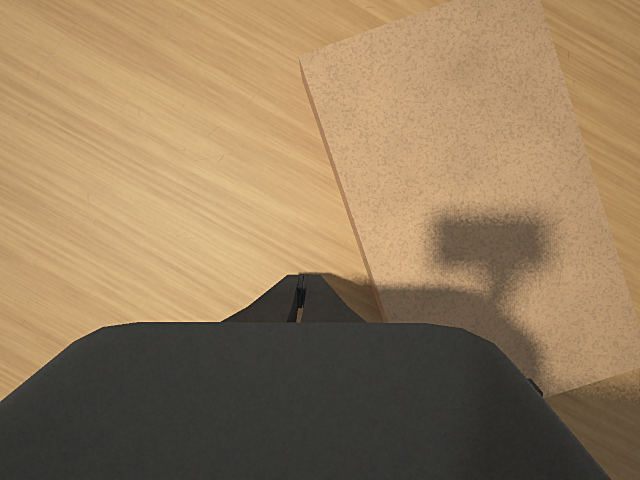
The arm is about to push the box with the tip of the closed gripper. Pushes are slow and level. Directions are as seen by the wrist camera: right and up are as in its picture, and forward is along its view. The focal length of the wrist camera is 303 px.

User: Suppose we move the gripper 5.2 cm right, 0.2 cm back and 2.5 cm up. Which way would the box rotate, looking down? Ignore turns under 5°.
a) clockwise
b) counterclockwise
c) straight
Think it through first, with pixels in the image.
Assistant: The push goes from (304, 283) to (409, 234).
In the image, it goes mostly right.
The center of mass is at (465, 213).
The push's line passes through the center of mass.
Pushing right, through the center of mass, slides it with almost no turn.
Answer: c
